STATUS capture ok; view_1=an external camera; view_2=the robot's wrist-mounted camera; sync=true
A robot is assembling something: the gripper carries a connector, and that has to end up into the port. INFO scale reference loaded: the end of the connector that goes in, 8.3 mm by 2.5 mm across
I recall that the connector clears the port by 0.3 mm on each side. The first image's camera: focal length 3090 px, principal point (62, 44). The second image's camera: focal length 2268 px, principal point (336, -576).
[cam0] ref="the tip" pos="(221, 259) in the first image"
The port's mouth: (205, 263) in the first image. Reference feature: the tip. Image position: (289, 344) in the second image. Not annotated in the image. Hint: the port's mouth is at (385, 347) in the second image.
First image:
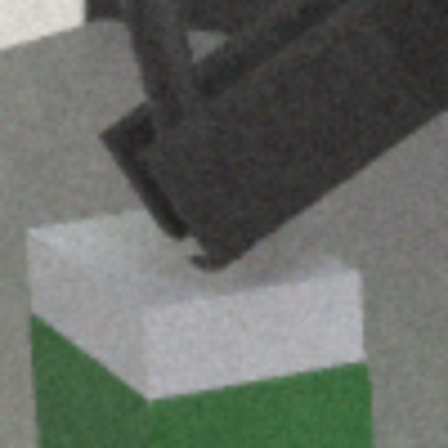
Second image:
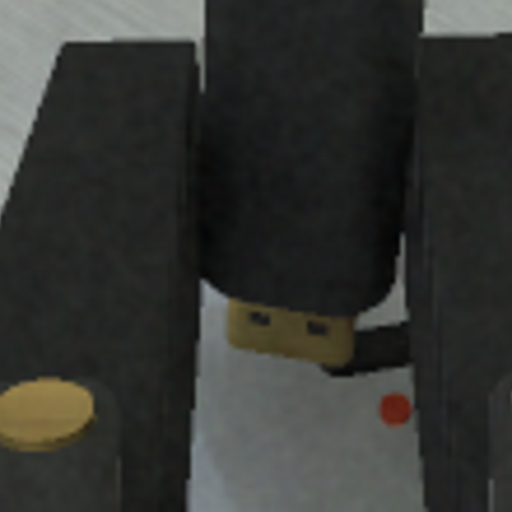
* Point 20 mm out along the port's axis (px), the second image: (355, 165)
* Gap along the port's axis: 0.21 cm
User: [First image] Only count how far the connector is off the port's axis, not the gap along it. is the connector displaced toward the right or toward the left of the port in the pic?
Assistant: toward the right
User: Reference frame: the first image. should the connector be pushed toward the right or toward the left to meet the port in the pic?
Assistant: toward the left
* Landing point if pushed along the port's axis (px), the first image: (222, 274)
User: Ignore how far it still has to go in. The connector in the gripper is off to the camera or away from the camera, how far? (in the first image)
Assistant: To the camera, 5.6 mm.
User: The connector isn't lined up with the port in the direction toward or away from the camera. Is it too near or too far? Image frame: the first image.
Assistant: Too near
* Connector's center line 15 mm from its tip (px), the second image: (302, 173)
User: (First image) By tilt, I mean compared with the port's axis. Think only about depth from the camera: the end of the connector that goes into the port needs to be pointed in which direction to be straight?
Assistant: Away from the camera
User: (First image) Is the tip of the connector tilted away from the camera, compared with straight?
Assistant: No
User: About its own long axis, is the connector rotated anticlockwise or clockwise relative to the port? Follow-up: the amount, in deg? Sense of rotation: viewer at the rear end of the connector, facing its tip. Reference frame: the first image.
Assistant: 16.1 degrees clockwise
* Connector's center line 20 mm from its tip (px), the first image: (179, 114)
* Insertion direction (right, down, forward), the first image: [0.08, 0.98, 0.20]
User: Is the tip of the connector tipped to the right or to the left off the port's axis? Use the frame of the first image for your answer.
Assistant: Right
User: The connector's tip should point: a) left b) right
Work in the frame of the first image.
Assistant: a
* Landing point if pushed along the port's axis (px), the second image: (293, 361)
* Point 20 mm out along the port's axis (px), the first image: (195, 118)
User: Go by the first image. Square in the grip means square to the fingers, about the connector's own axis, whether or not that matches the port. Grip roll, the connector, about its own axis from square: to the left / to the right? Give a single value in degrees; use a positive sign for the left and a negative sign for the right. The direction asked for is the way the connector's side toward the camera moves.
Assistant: 10.5
